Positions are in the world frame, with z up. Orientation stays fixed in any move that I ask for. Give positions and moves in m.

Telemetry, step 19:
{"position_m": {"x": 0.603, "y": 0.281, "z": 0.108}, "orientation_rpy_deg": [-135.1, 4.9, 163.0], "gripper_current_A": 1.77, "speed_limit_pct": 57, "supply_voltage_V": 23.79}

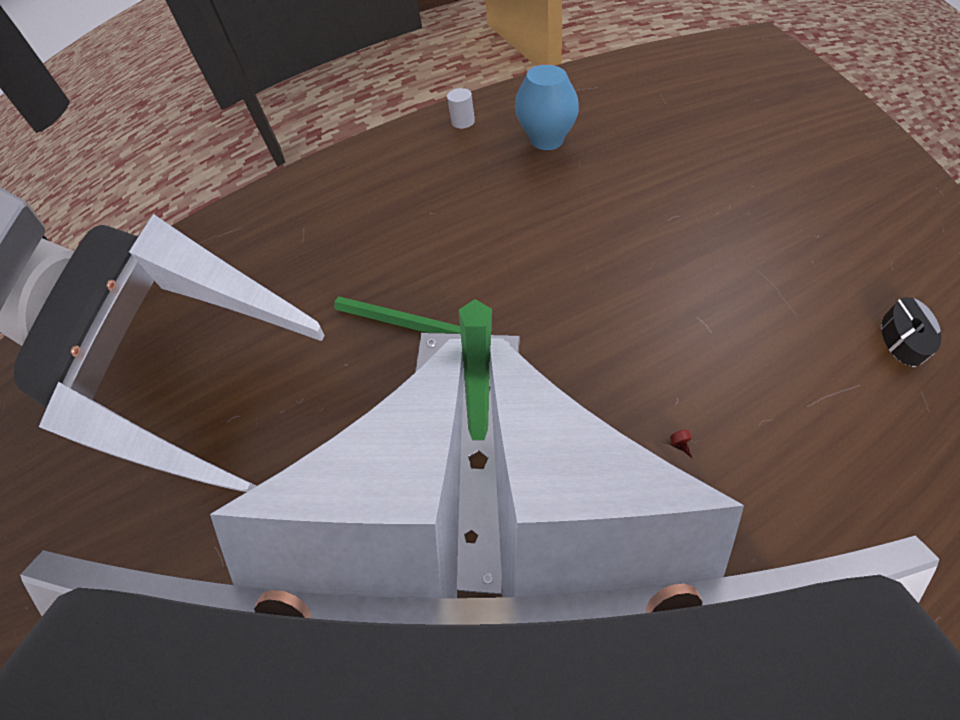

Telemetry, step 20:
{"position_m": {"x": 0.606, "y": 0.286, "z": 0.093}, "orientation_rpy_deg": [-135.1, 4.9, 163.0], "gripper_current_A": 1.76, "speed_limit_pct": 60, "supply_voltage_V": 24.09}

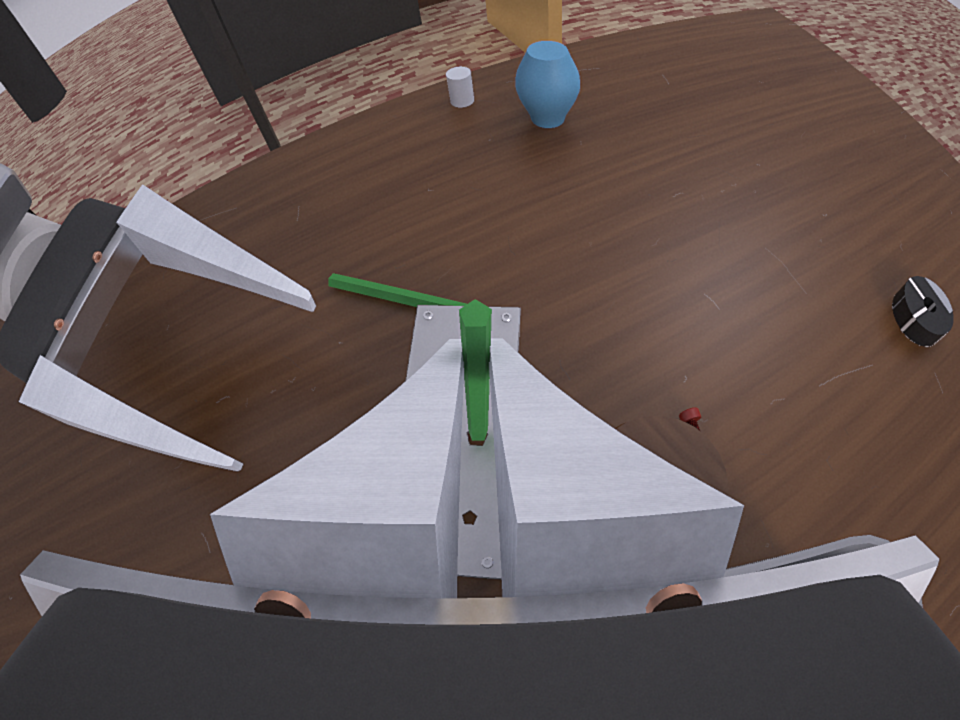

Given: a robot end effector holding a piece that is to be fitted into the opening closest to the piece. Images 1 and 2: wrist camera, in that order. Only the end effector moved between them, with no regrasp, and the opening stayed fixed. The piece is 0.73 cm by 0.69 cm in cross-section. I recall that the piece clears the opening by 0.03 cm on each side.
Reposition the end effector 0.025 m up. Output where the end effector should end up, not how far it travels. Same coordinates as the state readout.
{"x": 0.606, "y": 0.286, "z": 0.118}
